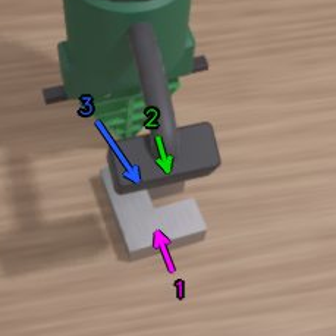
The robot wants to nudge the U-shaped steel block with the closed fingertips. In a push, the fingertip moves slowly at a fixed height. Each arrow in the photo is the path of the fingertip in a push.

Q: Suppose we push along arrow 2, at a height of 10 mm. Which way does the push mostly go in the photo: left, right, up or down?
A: down

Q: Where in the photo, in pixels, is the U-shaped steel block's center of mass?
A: (149, 205)

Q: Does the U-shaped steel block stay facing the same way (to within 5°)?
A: No.
